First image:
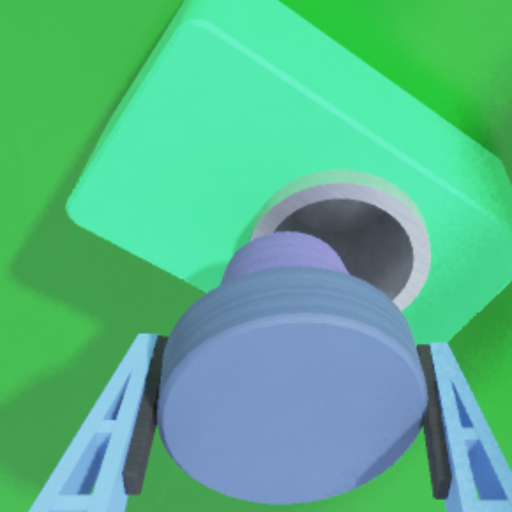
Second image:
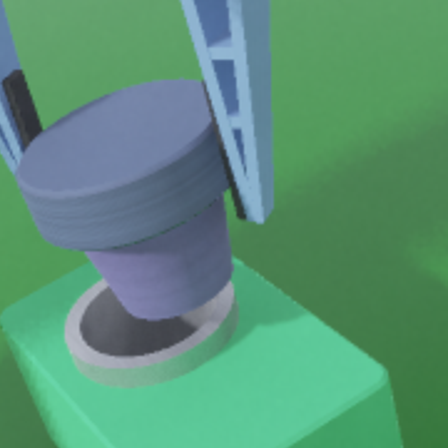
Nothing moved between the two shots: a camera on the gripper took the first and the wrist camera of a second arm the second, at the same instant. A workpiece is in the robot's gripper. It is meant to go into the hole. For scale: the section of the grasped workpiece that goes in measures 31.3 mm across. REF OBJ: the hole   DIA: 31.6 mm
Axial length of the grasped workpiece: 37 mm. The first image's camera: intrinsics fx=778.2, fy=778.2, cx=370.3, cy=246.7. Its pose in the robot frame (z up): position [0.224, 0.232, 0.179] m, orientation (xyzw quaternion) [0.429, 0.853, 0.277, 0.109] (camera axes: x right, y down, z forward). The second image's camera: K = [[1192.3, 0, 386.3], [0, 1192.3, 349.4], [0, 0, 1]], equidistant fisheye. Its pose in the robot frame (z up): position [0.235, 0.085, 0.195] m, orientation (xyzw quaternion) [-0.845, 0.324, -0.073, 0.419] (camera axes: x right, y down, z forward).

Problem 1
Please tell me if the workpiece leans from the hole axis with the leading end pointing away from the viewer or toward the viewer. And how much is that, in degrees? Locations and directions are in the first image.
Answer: 0°
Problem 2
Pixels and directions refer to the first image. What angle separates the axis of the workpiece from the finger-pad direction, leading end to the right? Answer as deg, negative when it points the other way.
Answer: -5
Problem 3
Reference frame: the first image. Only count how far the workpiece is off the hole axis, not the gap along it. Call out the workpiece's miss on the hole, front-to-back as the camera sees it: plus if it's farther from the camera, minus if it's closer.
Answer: -1.7 mm
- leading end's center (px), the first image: (284,282)
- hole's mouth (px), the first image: (339,262)
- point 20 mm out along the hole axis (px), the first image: (341,322)
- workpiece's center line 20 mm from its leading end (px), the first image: (290,350)
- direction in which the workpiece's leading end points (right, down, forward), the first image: [-0.14, -0.57, 0.81]
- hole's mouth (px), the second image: (148,309)
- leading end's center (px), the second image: (178,282)
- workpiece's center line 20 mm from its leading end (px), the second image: (146,203)
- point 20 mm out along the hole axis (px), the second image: (122,235)
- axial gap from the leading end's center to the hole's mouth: 9.7 mm
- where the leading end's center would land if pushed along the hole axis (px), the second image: (189,318)
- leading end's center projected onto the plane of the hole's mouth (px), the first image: (286,254)
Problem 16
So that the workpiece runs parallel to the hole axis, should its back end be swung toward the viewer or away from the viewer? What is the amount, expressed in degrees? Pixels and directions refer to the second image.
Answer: 3° toward
